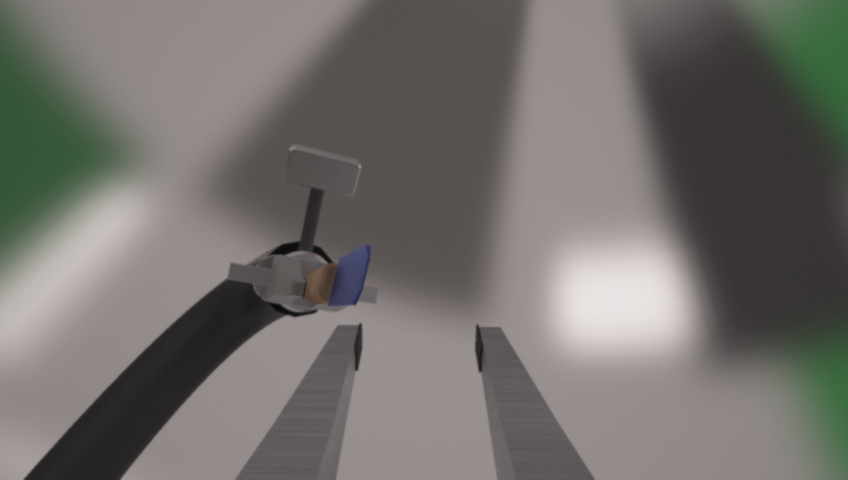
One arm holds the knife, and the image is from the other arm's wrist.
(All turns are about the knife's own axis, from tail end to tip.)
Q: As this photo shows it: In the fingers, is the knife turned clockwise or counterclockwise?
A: clockwise
